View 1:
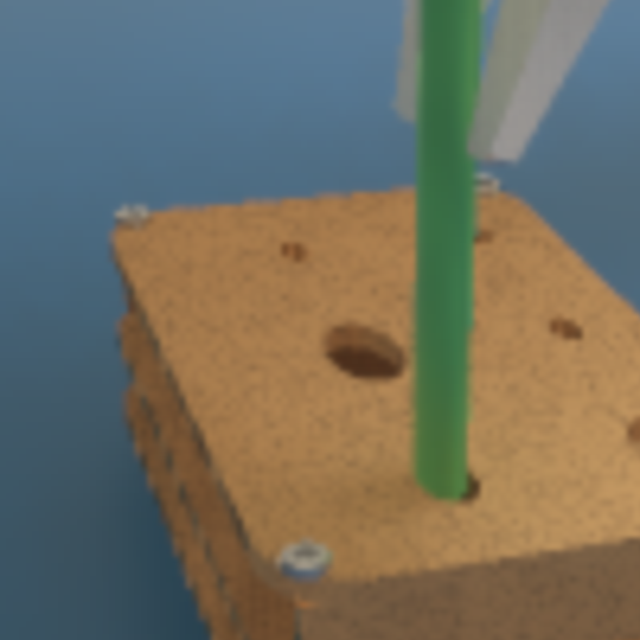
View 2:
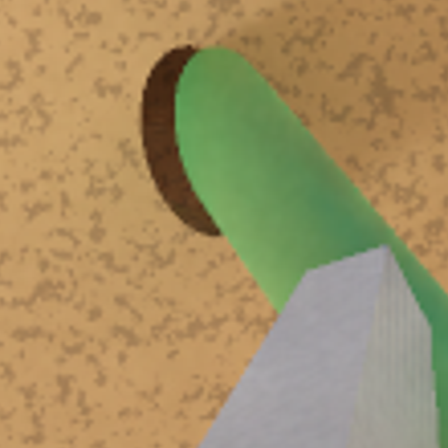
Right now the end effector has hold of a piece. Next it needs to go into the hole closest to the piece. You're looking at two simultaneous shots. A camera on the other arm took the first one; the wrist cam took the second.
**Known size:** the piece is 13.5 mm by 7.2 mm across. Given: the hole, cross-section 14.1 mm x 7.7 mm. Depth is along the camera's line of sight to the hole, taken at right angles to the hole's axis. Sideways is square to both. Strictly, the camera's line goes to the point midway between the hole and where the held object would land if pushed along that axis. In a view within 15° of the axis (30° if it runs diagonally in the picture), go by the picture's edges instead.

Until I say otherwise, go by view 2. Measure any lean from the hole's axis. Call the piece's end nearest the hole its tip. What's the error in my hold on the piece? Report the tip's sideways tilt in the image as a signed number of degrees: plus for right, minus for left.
-3°

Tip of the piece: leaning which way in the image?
Left

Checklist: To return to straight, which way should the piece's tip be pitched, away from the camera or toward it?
The tip should be pitched 5° toward the camera.

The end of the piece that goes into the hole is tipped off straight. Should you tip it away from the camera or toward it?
toward

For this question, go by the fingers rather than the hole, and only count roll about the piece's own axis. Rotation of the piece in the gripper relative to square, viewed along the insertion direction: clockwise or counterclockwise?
Clockwise

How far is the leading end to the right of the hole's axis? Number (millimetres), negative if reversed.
1.8
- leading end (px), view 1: (439, 476)
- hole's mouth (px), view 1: (451, 480)
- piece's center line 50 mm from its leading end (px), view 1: (446, 163)
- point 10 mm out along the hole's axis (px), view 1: (452, 419)
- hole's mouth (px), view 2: (202, 141)
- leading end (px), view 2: (233, 141)
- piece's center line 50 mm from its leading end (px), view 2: (438, 410)
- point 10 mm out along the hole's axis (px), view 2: (233, 201)
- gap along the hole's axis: 0.8 mm
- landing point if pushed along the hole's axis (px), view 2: (230, 136)
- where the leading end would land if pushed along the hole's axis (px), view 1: (438, 481)
